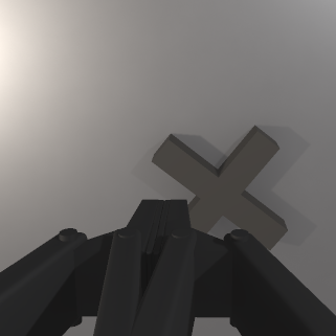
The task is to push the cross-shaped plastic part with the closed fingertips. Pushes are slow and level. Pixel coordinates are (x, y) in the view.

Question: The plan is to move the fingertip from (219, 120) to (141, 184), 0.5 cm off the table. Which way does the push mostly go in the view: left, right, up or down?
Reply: left

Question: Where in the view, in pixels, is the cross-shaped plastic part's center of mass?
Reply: (220, 191)

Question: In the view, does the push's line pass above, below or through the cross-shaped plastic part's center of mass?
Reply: Above it

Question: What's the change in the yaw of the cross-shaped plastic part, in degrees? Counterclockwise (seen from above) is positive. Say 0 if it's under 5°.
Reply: 43
